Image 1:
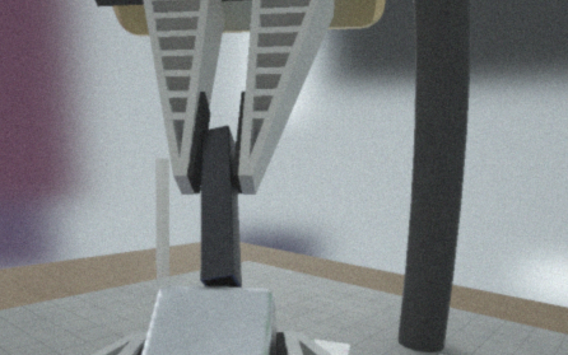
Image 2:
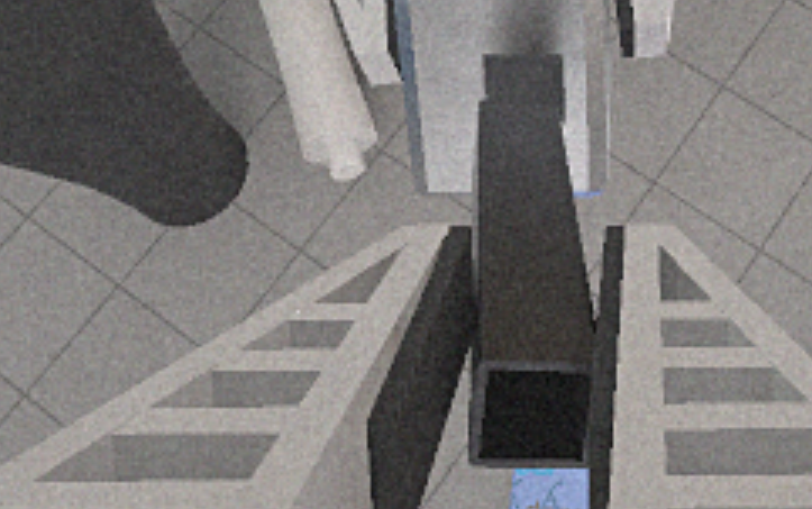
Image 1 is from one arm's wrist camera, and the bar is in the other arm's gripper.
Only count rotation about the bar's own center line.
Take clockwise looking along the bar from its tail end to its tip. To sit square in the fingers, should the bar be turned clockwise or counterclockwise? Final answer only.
Counterclockwise
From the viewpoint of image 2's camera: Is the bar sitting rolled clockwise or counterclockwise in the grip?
Clockwise
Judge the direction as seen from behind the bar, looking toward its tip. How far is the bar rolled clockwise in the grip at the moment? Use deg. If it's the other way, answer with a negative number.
7.6
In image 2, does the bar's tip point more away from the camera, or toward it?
Away
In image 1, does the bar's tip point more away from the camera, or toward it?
Toward
